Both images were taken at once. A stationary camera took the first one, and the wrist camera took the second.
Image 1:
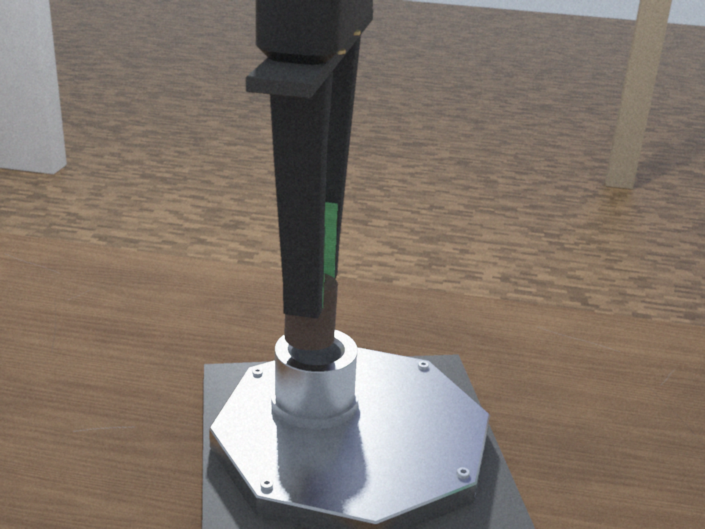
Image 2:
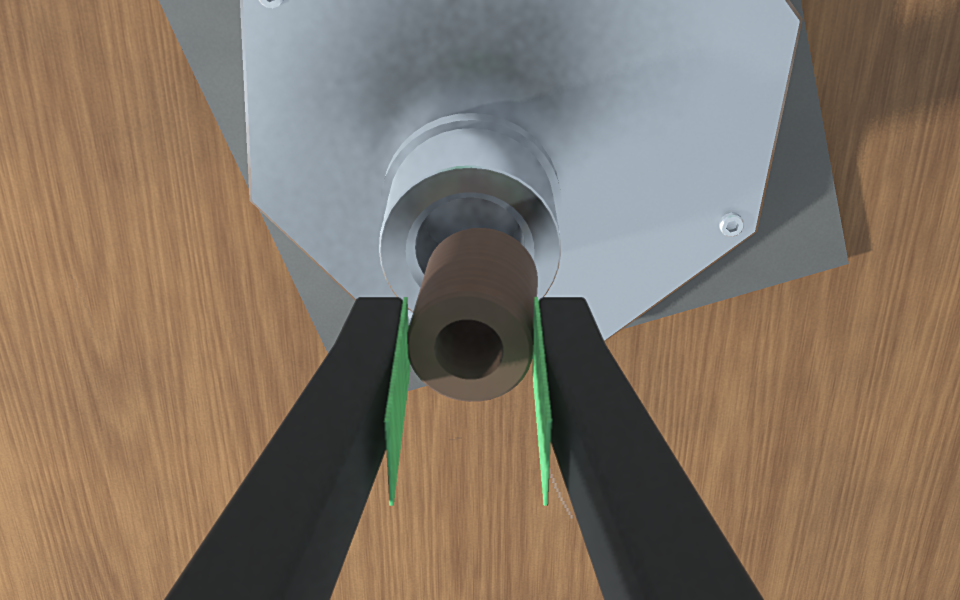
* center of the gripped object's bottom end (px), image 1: [309, 338]
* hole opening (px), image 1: [316, 348]
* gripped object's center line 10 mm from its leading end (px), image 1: [310, 319]
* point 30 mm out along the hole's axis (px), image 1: [318, 296]
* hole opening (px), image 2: [470, 252]
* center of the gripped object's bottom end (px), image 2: [481, 279]
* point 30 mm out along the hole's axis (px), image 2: [468, 316]
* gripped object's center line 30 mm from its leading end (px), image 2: [469, 348]
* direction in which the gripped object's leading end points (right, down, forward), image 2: [0.08, -0.47, 0.88]
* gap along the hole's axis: 7.3 mm
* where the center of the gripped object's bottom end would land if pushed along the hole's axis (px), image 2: [481, 265]
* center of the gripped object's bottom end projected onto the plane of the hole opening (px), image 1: [308, 350]
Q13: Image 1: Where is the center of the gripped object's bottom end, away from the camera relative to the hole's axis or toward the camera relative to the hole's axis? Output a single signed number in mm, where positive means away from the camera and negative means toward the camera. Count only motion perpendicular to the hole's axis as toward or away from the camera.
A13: -1.9
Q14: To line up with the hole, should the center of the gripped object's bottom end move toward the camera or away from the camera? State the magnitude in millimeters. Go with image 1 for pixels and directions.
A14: away, 1.9 mm
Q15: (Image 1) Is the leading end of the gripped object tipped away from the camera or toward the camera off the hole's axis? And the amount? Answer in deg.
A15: toward, 5°
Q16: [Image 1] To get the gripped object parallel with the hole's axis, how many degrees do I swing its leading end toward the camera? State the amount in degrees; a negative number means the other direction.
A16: -5
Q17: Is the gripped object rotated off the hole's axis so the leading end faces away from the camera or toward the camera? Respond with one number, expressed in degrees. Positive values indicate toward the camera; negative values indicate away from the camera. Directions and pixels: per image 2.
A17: 0
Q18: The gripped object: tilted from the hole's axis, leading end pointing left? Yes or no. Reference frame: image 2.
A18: no
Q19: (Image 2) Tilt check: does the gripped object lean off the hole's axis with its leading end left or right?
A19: right
